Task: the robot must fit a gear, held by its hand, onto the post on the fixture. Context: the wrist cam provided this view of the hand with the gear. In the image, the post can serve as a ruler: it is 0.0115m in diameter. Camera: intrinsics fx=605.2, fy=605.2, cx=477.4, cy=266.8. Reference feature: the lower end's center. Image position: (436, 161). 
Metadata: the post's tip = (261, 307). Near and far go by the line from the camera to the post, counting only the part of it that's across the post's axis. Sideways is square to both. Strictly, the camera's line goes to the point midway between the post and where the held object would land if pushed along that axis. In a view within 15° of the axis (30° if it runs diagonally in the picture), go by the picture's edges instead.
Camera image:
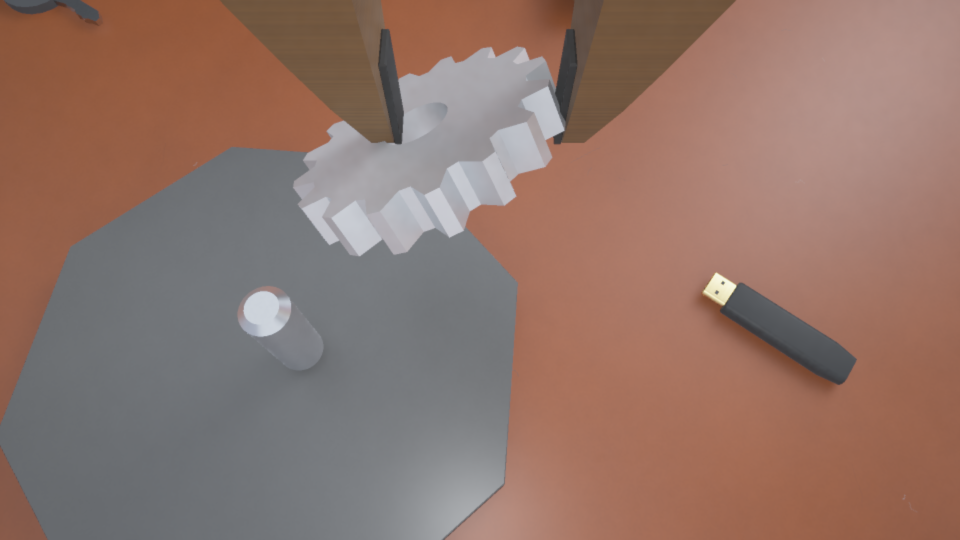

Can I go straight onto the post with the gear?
Not yet. Tilt the gear's upper end 10 degrees to the right and 33 degrees toward the viewer, pivoting on its lower end. Shift the gear 43.6 mm to the left and 2.0 mm toward the viewer. Then push it straight on.
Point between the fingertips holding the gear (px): (477, 128)
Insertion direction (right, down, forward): [0.00, 0.40, 0.92]
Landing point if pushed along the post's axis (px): (443, 219)
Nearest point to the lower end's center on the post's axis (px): (218, 263)
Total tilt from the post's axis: 34 degrees
